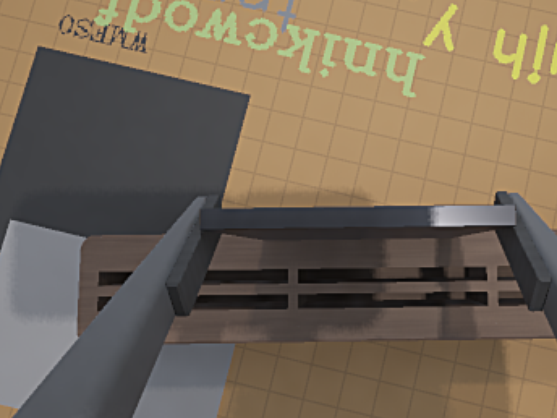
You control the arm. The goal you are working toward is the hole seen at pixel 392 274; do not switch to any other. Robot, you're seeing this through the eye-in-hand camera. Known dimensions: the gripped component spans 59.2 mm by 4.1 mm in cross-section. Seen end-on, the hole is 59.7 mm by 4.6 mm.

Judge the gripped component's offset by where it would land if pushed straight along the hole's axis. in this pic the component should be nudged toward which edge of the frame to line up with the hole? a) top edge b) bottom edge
b
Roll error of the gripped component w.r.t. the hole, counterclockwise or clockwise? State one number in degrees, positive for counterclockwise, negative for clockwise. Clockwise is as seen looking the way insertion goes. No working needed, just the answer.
0.0
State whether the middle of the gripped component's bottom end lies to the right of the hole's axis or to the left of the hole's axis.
left
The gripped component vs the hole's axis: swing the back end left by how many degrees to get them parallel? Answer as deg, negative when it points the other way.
-0.1
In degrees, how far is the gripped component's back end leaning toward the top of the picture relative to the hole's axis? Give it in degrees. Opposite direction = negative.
0.0
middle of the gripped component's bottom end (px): (358,233)
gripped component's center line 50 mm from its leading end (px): (358,221)
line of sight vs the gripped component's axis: 2.8 degrees
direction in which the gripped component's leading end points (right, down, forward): [0.00, 0.10, 1.00]
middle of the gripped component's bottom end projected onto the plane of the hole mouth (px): (358,233)
